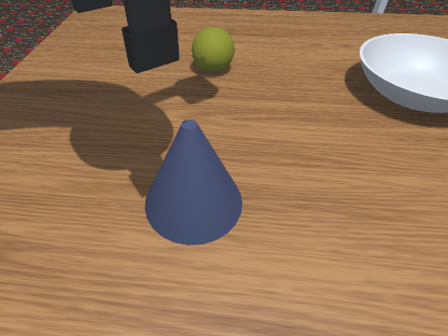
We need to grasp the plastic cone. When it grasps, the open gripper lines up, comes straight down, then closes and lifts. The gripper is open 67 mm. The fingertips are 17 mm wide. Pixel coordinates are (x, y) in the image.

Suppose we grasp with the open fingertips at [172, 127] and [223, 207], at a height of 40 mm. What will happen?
It's held firmly, and lifts cleanly.
